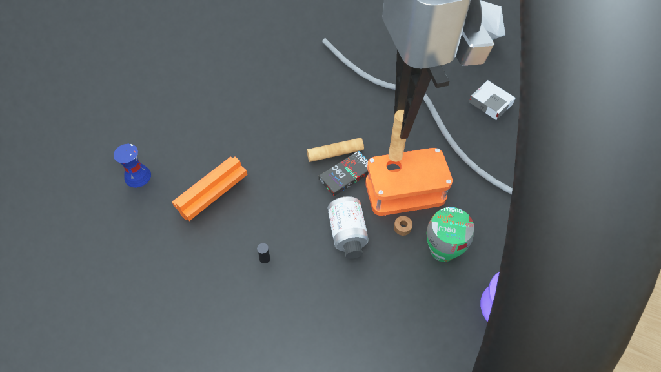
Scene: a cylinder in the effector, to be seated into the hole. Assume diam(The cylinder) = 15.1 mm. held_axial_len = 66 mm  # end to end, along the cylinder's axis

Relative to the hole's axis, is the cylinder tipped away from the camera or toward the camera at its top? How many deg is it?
0°
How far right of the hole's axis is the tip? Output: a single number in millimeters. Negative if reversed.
-0.4
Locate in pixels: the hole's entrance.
[394, 166]
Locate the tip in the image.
[395, 155]
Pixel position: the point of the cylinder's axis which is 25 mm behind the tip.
[398, 141]
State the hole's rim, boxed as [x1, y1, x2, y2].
[386, 159, 401, 172]
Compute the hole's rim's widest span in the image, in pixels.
15 px
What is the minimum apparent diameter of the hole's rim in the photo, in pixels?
13 px
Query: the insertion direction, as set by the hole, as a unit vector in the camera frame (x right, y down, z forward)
[-0.01, 0.54, 0.84]
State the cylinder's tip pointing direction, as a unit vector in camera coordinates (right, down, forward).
[-0.01, 0.54, 0.84]
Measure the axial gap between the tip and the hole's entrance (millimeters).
19.3 mm
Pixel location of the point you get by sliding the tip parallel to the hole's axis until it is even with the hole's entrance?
[393, 166]
